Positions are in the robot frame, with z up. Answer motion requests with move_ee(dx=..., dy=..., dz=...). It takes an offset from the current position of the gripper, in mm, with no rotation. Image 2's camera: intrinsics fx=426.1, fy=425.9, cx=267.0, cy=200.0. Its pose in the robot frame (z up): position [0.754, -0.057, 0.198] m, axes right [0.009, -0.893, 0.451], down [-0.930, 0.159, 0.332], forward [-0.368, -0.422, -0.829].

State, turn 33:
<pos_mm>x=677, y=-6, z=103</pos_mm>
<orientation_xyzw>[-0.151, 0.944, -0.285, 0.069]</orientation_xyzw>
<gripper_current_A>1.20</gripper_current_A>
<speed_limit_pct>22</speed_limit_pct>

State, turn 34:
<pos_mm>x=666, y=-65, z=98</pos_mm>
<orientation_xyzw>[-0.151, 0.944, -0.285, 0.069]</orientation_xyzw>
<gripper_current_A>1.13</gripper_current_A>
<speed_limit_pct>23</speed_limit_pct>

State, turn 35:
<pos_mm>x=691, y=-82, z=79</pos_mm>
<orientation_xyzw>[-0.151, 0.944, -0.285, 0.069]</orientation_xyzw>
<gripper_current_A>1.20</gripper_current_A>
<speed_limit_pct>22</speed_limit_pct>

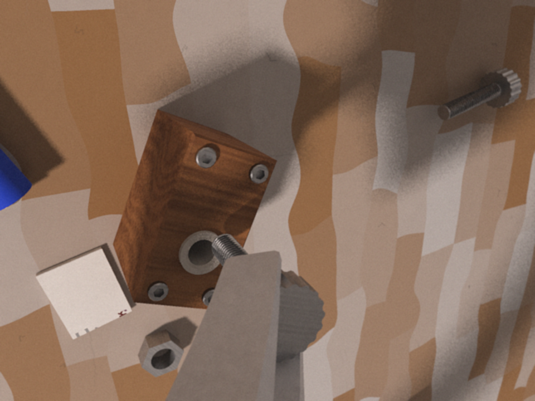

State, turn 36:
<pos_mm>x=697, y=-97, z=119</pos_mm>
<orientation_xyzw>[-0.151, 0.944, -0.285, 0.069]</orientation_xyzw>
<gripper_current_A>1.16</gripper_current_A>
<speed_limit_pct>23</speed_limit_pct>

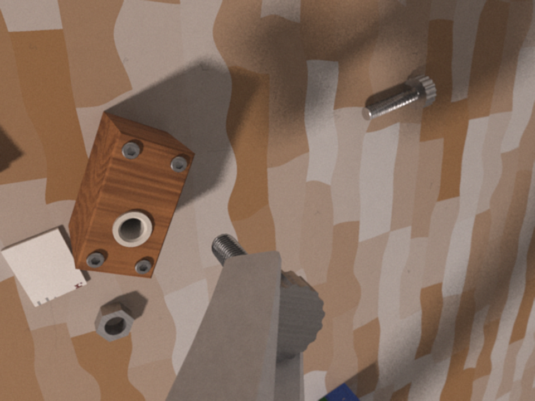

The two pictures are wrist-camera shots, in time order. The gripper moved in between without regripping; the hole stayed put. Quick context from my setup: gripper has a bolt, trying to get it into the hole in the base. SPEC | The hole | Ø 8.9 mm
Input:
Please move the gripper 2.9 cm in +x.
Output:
move_ee(dx=29, dy=0, dz=0)
